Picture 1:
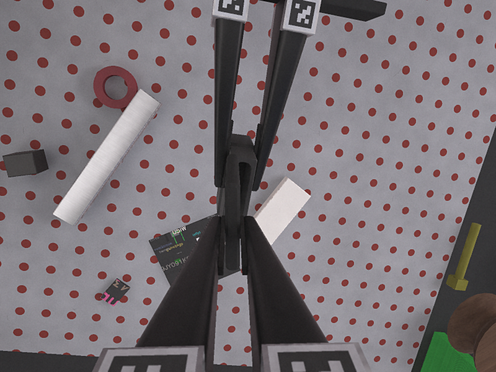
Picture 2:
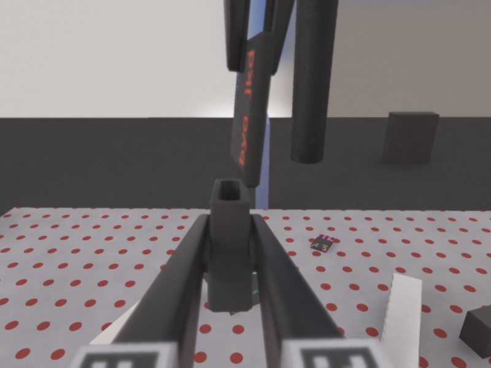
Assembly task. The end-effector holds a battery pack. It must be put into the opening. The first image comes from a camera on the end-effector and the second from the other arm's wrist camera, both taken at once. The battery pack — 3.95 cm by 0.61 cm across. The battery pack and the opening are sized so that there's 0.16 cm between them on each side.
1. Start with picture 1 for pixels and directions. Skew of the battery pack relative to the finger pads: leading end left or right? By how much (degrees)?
0.0°
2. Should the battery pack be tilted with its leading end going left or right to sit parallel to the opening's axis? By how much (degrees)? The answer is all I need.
Left, 2.9°
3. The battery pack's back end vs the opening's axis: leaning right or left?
Left
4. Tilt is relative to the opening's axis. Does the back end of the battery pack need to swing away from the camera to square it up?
Yes
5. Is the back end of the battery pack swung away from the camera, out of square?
No
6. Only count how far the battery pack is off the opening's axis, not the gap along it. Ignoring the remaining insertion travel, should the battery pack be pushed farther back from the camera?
Yes.
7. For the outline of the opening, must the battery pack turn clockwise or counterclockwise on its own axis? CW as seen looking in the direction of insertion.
Clockwise
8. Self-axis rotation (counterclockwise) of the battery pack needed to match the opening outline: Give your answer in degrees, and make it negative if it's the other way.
-8.3
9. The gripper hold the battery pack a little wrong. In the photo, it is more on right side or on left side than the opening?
Left side
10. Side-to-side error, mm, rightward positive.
-2.3 mm
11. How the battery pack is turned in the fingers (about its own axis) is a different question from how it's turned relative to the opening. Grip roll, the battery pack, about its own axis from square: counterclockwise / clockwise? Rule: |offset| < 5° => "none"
none
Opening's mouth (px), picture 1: (238, 196)
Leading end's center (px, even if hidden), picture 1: (232, 188)
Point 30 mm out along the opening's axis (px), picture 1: (243, 222)
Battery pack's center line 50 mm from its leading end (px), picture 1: (232, 228)
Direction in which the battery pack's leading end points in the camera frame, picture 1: [-0.04, -0.32, 0.94]
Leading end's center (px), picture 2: (242, 174)
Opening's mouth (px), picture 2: (230, 188)
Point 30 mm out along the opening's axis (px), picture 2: (230, 118)
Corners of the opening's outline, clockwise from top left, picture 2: (220, 179), (239, 179), (242, 200), (217, 200)
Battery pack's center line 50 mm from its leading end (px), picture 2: (254, 43)
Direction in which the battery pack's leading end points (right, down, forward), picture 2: [-0.09, 0.96, 0.28]
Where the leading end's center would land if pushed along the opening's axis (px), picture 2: (242, 192)
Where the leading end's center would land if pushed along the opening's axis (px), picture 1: (231, 183)
